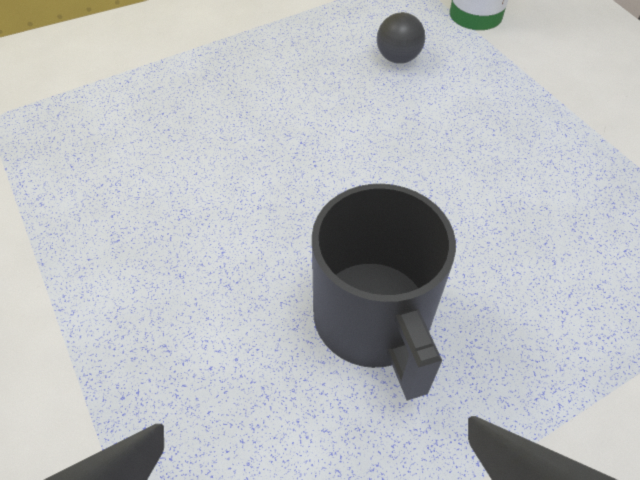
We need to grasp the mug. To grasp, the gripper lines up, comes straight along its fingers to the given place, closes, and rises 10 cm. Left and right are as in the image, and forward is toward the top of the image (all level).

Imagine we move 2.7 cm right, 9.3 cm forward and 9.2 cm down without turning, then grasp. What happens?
It's held firmly, and lifts cleanly.

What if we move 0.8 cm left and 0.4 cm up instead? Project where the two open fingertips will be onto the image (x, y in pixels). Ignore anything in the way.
(130, 432) and (440, 425)

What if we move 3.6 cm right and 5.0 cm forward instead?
(297, 280) and (554, 275)
